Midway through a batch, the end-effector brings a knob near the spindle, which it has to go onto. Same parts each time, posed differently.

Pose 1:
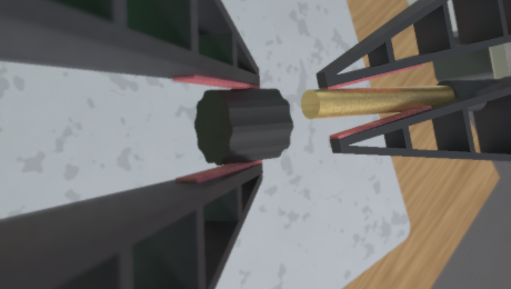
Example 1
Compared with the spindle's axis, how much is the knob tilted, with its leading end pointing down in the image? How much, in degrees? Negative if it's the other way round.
0.0

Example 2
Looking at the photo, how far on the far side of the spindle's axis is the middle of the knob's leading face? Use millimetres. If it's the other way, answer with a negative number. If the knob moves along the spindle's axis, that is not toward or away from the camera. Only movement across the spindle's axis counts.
0

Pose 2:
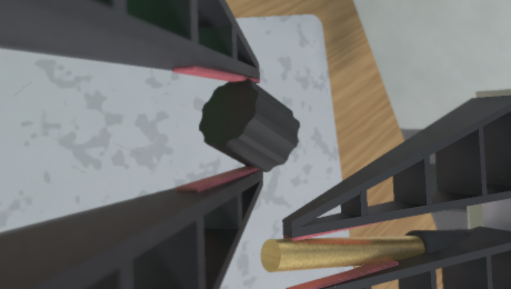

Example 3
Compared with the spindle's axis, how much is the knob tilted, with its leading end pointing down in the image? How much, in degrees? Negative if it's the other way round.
15.5

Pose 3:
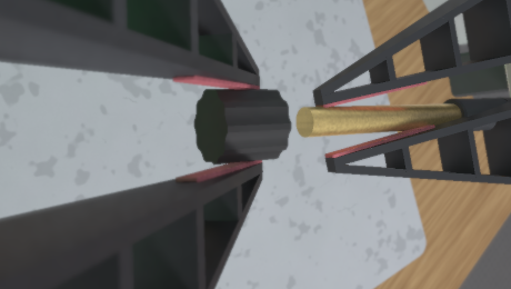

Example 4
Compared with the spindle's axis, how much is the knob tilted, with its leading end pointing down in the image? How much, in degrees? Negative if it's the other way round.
0.0

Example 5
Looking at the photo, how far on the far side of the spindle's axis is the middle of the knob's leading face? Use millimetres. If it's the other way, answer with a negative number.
0
